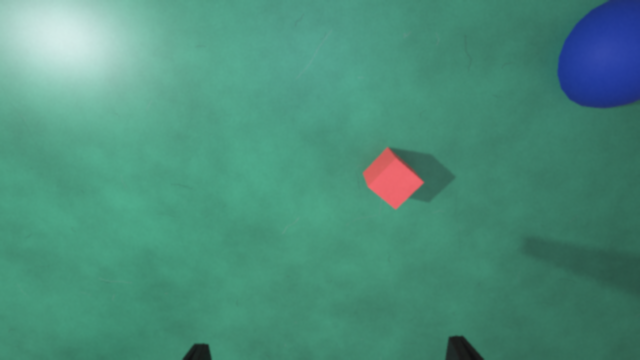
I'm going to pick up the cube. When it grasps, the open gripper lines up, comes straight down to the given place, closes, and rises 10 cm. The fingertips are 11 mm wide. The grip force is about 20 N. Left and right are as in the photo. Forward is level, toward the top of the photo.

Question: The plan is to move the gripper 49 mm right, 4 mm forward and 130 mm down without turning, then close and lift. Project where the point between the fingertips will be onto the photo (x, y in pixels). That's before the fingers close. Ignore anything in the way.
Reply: [393, 185]

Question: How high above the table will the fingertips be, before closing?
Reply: 18 mm

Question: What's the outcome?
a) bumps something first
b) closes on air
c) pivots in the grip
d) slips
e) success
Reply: e

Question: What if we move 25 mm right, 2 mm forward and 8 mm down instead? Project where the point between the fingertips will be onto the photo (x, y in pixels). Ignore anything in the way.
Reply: [399, 326]

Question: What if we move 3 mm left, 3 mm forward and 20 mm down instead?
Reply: [319, 299]

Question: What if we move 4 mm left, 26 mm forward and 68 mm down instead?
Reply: [317, 193]

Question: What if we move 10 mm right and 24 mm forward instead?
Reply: [363, 294]
